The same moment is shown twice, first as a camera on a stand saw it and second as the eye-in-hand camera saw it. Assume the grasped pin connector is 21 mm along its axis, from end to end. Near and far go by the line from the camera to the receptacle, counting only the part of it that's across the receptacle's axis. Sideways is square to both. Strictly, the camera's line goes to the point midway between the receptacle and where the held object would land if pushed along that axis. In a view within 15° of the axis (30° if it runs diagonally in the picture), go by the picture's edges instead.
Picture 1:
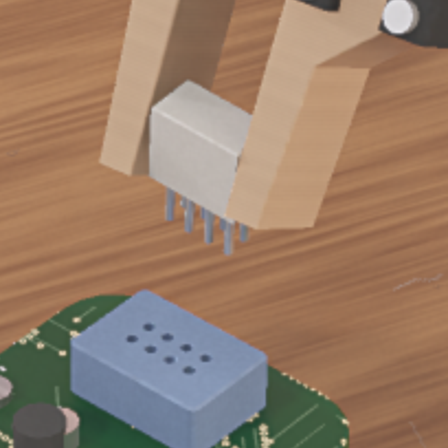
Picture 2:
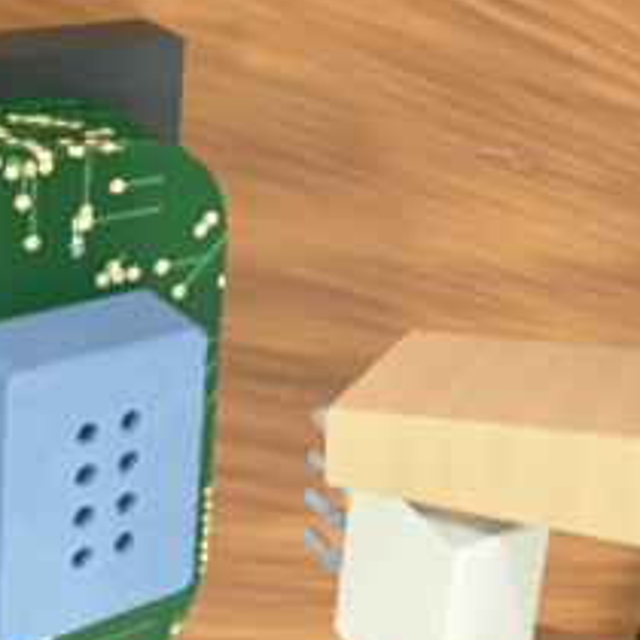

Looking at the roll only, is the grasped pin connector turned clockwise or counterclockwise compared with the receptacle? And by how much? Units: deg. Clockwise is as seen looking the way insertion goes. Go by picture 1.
counterclockwise, 2 degrees

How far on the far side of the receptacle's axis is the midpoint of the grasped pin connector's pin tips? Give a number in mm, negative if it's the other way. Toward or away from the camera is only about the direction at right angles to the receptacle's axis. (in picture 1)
11.8

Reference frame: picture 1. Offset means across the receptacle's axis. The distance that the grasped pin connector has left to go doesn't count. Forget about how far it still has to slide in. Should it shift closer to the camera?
Yes

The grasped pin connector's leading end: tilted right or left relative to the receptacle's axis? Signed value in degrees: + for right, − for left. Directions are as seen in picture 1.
-2

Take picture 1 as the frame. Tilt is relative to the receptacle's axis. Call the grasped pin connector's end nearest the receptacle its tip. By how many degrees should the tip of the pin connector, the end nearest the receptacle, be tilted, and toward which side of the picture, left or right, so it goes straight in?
2° to the right

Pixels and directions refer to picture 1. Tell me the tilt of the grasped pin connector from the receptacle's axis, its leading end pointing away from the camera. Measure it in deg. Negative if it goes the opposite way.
5

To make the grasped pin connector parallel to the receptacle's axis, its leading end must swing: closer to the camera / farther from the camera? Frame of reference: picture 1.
closer
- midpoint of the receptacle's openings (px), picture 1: [168, 347]
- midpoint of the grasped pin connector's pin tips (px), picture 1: [206, 228]
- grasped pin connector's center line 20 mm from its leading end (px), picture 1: [212, 120]
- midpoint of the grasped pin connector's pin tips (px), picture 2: [334, 467]
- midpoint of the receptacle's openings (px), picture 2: [108, 489]
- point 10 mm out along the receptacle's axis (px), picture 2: [174, 550]
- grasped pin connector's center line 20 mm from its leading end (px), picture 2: [487, 621]
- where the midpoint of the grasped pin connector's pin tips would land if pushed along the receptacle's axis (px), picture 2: [250, 405]
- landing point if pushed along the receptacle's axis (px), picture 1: [206, 295]
